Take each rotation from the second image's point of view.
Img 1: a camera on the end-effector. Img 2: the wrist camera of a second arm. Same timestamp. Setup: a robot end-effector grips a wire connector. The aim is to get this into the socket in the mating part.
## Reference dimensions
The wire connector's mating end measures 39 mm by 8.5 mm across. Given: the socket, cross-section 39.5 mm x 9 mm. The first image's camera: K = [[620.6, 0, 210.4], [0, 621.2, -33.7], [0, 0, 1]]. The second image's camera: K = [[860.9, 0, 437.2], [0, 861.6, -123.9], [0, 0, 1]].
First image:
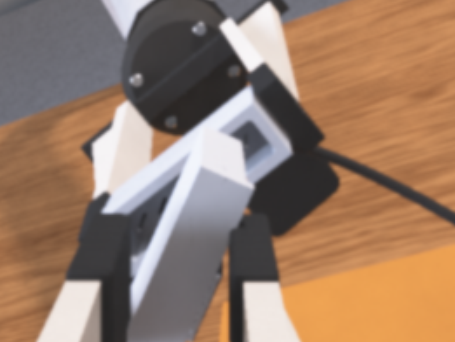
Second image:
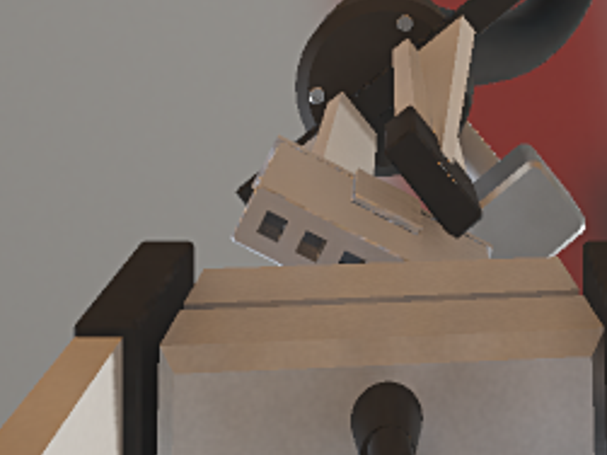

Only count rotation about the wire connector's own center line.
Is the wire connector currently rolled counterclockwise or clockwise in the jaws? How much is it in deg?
23.7 deg counterclockwise

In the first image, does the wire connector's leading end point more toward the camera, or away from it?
away

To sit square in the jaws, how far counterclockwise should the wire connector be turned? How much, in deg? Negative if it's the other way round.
-23.7
